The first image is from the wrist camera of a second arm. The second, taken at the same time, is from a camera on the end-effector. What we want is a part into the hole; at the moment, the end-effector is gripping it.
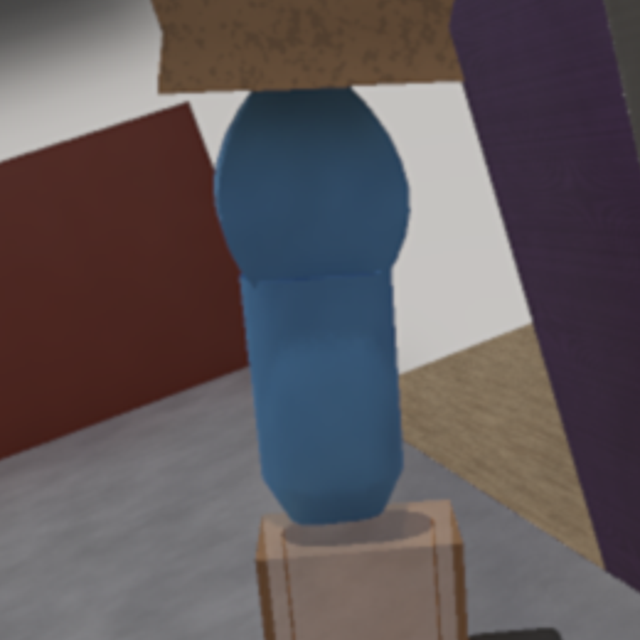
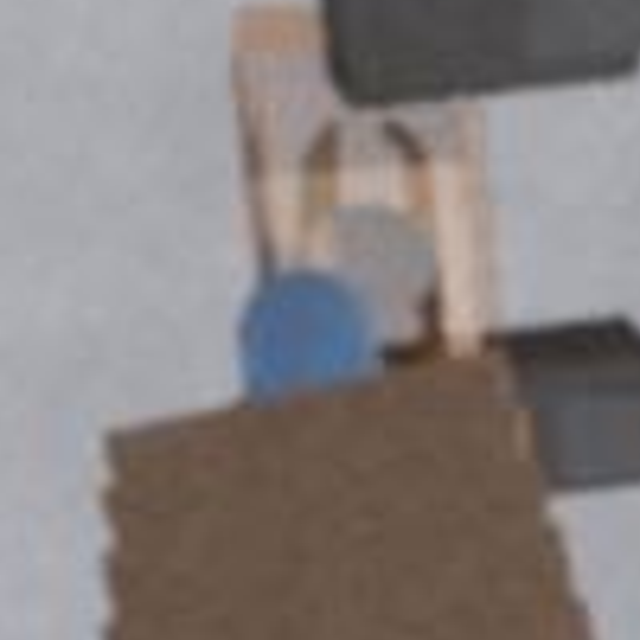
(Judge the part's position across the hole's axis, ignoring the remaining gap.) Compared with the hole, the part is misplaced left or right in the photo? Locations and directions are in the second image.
Left

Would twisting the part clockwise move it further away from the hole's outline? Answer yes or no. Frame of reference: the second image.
No

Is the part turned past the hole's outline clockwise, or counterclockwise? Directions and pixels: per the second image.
counterclockwise

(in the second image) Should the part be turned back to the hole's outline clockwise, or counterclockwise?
clockwise

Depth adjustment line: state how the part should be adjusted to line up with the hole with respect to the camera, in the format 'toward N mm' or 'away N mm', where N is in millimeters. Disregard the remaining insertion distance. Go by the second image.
toward 2 mm

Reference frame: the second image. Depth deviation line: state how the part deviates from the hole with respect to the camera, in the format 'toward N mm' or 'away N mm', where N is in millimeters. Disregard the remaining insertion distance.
away 2 mm

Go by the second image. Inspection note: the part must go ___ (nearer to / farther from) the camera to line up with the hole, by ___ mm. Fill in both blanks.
Nearer to, 2 mm

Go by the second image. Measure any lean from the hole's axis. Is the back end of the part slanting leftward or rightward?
It slants rightward.

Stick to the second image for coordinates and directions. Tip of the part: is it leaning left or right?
Left.
